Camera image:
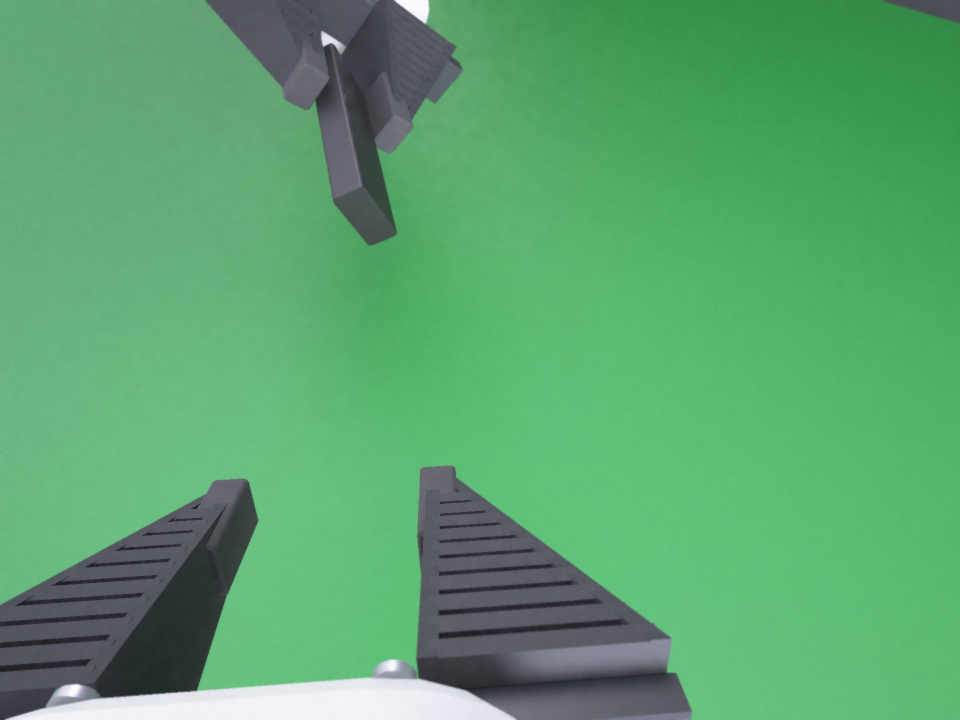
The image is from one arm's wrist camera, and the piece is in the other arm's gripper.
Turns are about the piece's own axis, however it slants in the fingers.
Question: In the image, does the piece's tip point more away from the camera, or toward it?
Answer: toward
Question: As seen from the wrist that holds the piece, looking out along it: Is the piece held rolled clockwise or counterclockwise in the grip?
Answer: counterclockwise
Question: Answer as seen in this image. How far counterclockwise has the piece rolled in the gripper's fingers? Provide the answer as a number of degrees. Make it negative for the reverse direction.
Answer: -29
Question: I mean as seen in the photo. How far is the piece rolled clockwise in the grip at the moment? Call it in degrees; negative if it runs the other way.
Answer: 29
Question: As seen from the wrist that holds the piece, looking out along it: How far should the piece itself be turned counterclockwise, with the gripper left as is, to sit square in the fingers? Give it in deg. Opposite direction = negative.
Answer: -29
